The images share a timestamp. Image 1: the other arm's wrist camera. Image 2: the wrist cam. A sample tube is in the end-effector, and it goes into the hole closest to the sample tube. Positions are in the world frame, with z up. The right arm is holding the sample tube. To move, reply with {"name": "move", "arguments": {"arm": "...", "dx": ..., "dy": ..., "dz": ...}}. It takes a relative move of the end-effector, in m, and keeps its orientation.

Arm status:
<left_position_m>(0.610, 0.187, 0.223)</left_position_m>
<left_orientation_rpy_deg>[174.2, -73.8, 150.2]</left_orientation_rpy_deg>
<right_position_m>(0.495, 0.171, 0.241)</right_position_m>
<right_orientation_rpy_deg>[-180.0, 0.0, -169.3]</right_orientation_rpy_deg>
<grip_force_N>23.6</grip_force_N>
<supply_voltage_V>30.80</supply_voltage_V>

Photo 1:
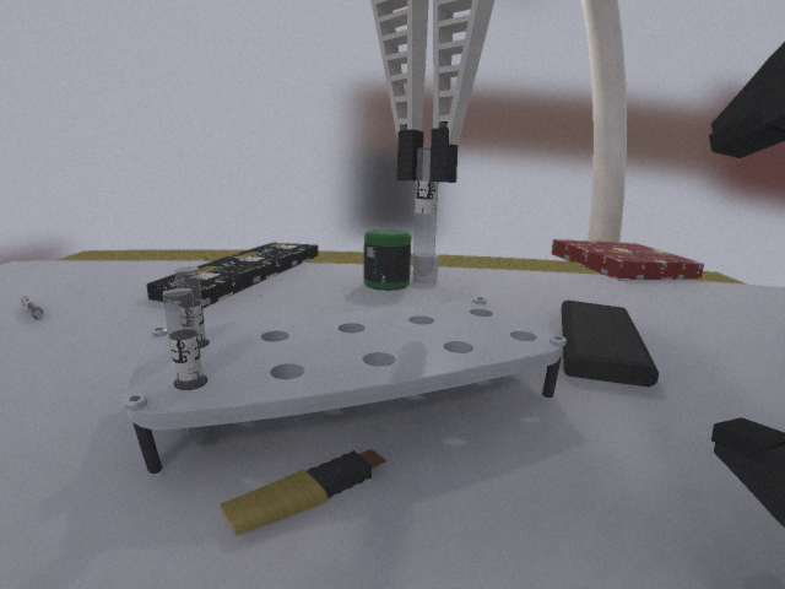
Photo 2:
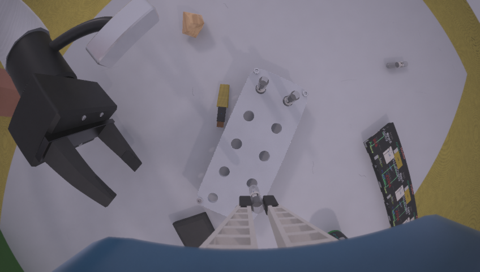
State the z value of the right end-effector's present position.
0.241
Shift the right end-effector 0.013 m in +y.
{"name": "move", "arguments": {"arm": "right", "dx": 0.000, "dy": 0.013, "dz": 0.000}}
